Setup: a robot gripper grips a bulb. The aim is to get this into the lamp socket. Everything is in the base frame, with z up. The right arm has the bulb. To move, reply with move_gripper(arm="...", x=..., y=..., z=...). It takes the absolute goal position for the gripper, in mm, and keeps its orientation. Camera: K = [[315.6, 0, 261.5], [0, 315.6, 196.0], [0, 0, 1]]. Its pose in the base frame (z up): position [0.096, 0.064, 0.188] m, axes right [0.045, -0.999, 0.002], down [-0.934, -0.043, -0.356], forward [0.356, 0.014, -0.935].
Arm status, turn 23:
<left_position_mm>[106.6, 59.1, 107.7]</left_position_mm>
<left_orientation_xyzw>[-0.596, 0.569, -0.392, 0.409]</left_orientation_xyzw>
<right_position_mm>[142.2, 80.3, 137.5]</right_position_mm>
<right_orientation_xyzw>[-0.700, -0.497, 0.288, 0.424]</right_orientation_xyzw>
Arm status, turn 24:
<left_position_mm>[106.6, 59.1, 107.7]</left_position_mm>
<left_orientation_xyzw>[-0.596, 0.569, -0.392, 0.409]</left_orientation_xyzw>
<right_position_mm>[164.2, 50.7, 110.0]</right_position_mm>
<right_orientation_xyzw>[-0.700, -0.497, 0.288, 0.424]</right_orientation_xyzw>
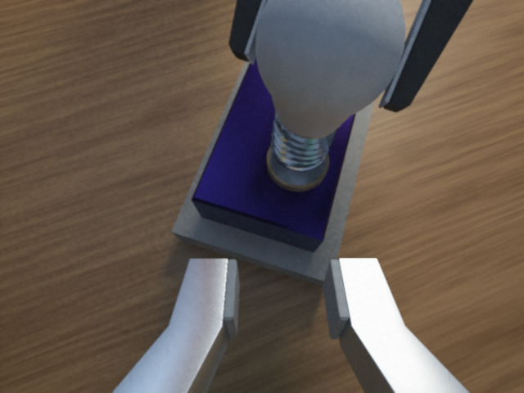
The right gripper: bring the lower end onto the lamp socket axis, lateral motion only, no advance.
move_gripper(arm="right", x=163.2, y=50.0, z=110.0)
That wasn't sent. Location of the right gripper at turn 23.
[142.2, 80.3, 137.5]
